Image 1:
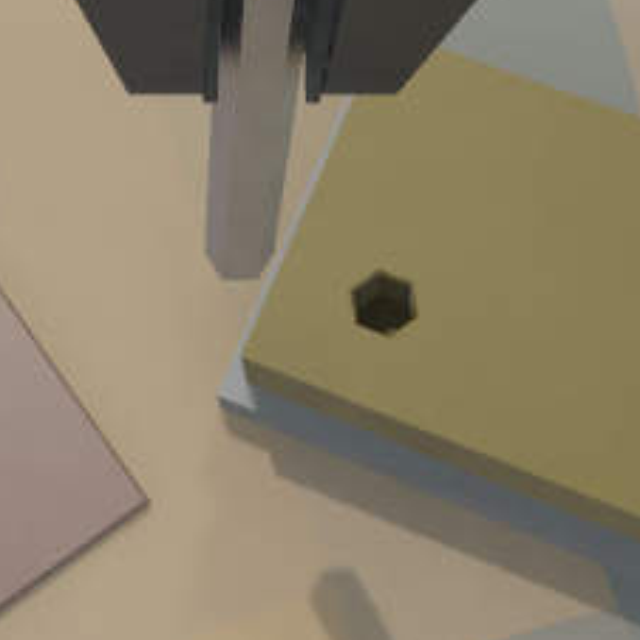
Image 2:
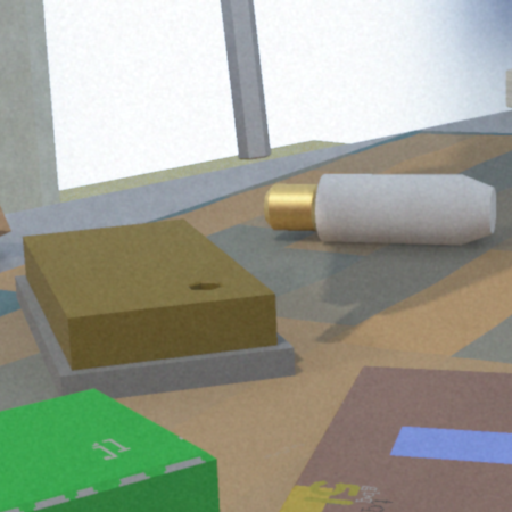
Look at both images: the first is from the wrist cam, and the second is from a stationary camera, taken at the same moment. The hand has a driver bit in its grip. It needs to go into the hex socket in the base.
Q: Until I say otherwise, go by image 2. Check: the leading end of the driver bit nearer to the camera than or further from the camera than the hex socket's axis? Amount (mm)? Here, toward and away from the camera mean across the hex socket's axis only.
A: nearer, 7.6 mm

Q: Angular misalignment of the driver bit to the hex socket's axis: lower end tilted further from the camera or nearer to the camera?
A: nearer

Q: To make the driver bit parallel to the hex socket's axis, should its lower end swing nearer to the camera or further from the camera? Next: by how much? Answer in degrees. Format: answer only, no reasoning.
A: further, 4°

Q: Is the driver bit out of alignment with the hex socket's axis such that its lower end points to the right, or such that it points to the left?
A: right

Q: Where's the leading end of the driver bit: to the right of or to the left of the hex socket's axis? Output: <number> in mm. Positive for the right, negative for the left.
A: 9.5

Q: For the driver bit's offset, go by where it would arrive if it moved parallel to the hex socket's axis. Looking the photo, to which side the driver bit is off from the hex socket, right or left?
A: Right

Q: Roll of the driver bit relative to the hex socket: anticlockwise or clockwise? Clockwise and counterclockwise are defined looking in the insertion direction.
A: anticlockwise

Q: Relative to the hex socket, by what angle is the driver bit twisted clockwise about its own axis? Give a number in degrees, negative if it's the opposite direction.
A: -24
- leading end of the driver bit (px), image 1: (239, 253)
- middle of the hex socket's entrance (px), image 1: (384, 303)
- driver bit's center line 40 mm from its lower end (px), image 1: (260, 34)
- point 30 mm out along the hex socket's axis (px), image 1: (385, 187)
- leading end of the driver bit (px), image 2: (255, 158)
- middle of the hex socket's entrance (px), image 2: (205, 285)
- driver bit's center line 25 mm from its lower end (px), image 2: (237, 5)
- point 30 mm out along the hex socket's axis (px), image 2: (196, 115)
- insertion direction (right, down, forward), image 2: [0.07, 0.97, 0.24]
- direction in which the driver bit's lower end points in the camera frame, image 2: [0.13, 0.98, 0.17]
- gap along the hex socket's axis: 23.4 mm
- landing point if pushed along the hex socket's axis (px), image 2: (261, 294)
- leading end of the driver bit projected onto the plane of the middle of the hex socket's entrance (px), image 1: (255, 335)
